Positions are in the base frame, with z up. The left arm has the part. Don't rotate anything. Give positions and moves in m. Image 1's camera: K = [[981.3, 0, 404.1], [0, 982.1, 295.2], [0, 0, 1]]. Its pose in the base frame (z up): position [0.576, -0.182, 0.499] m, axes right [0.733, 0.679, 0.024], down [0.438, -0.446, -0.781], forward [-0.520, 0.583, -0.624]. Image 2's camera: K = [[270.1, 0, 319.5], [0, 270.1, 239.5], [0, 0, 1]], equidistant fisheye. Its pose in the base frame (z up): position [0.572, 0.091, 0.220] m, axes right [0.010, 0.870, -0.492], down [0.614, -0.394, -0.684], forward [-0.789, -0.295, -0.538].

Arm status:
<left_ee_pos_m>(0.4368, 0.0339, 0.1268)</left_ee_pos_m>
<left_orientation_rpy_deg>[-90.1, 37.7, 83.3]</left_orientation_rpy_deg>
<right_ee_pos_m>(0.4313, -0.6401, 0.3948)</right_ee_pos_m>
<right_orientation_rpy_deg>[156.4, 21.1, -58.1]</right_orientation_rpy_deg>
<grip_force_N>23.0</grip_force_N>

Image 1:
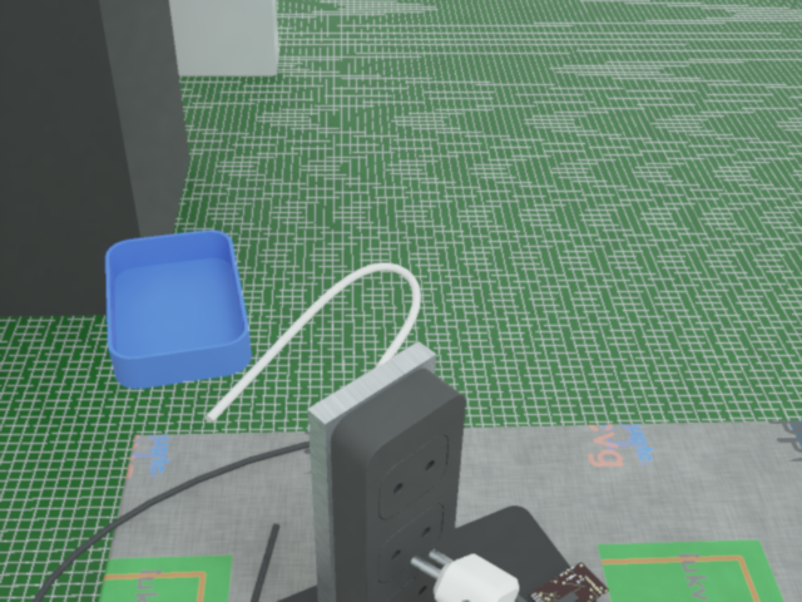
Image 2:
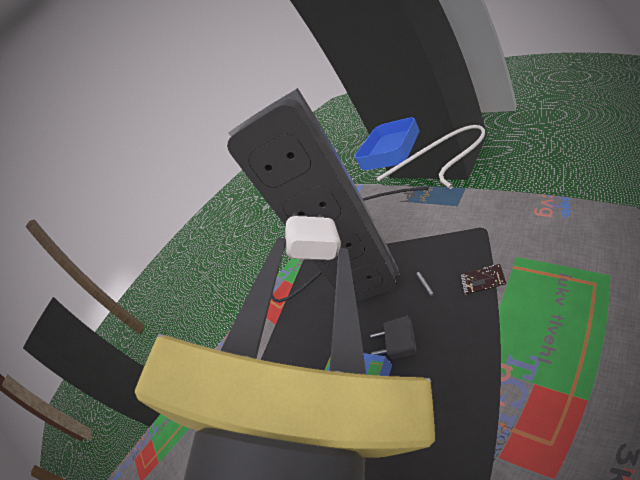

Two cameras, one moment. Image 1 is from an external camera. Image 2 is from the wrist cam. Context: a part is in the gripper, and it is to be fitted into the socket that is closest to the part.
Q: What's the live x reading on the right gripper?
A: 0.4313 m
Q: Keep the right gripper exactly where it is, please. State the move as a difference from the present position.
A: (0.0000, 0.0000, 0.0000)
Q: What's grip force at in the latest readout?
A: 23.0 N
